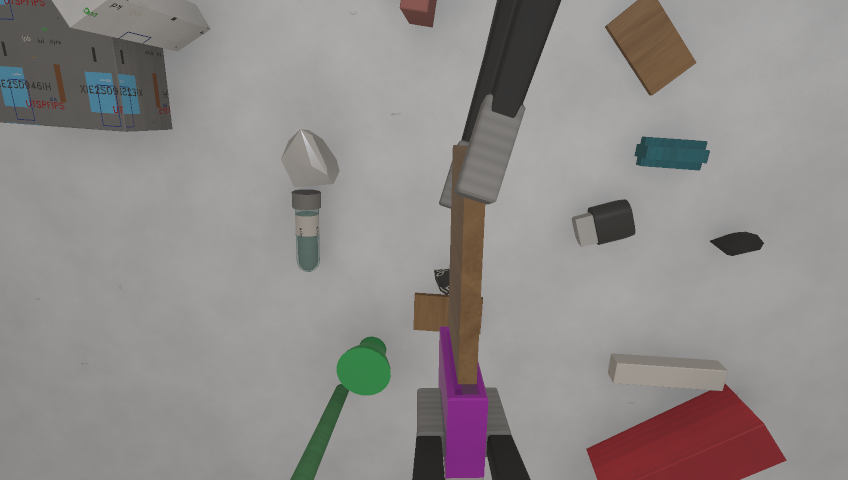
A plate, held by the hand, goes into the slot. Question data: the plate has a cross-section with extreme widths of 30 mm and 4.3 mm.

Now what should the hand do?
It's lined up and straight, so slide it straight in.
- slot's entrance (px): [460, 356]
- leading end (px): [460, 350]
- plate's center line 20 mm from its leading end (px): [463, 279]
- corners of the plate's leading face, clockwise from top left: [448, 323], [462, 323], [476, 384], [457, 384]
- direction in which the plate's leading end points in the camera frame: [-0.01, 0.96, 0.26]
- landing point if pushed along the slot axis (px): [460, 357]
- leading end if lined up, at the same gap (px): [460, 349]
